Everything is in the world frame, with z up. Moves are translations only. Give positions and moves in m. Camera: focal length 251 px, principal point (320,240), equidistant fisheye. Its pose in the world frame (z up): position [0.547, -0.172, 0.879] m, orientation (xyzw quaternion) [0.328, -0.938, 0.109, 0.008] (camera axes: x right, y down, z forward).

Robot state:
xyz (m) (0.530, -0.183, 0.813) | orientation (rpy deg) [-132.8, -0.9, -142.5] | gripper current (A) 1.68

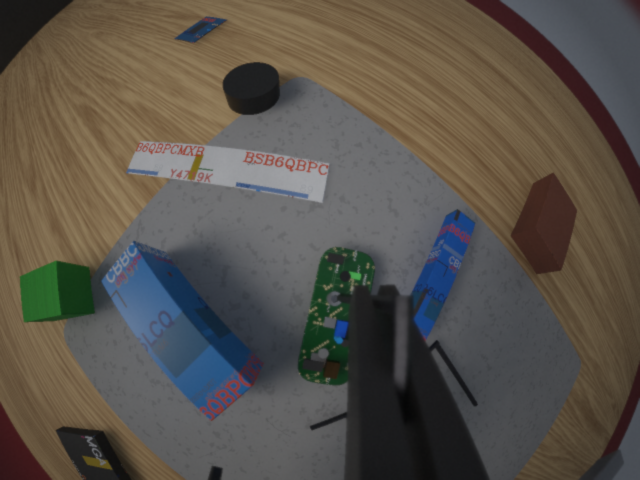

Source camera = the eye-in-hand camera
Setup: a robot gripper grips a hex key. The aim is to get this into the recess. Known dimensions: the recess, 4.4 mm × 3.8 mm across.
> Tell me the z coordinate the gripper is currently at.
0.813
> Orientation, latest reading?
[-132.8, -0.9, -142.5]
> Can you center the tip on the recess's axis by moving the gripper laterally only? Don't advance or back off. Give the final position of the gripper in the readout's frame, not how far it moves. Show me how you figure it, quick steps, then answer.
Now at (0.530, -0.183, 0.813)
Move by (-0.001, 0.001, 0.000)
x: 0.530 - 0.001 = 0.529
y: -0.183 + 0.001 = -0.182
z: 0.813 + 0.000 = 0.813
Answer: (0.529, -0.182, 0.813)
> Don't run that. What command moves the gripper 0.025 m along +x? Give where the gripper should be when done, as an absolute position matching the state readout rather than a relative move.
(0.555, -0.183, 0.813)
